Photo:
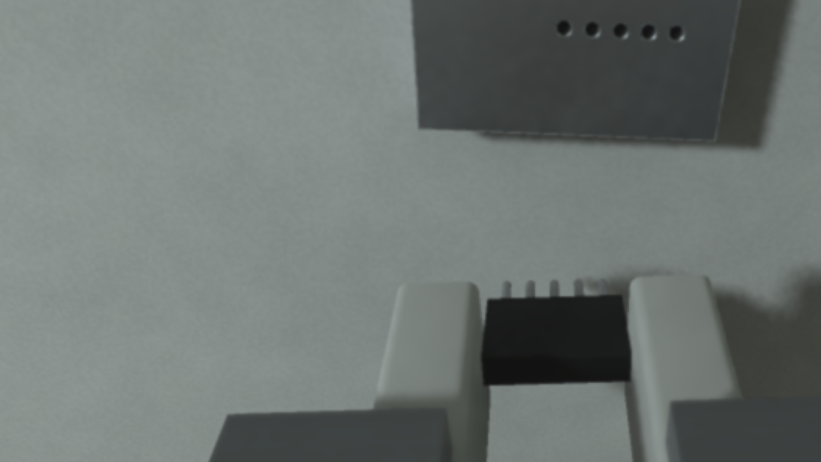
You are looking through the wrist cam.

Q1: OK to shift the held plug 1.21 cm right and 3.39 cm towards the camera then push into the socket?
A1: Not yet. Swing the held plug's back end 4° away from the camera, pivoting on its leading end. Twist it 4° clockwise, as seen from its back end. Then make that move, and push it straight in.
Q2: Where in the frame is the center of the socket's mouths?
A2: [620, 31]
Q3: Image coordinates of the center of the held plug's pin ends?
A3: [554, 283]
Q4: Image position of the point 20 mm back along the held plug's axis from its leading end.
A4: [556, 362]
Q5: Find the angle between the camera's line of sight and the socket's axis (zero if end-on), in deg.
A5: 17°
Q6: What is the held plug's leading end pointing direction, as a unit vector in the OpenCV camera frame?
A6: [-0.02, -0.54, 0.84]
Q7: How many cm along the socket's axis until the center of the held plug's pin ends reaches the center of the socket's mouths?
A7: 0.34 cm
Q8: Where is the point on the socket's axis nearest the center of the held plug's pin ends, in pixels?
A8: [622, 39]
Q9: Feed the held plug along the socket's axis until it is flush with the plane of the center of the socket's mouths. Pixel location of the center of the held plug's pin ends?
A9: [554, 271]
